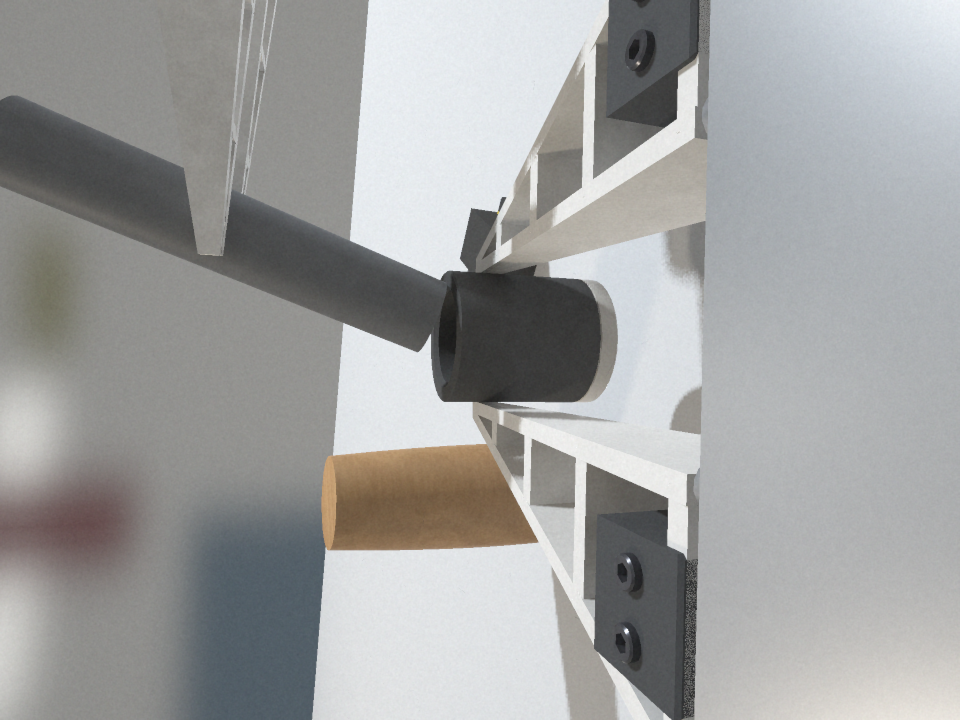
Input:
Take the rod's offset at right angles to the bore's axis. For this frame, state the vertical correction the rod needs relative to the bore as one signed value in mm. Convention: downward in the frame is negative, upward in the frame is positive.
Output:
-4.7 mm

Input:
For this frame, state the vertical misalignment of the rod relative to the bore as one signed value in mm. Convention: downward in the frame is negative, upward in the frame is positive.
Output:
+4.7 mm

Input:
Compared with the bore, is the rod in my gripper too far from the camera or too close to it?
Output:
It's too close to the camera.

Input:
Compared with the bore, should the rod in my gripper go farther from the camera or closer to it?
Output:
It should go farther from the camera.

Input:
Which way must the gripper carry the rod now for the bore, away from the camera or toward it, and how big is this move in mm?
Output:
Away from the camera, 5.6 mm.

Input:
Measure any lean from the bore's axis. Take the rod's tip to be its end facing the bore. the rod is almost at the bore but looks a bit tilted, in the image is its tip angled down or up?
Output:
its tip is angled down.
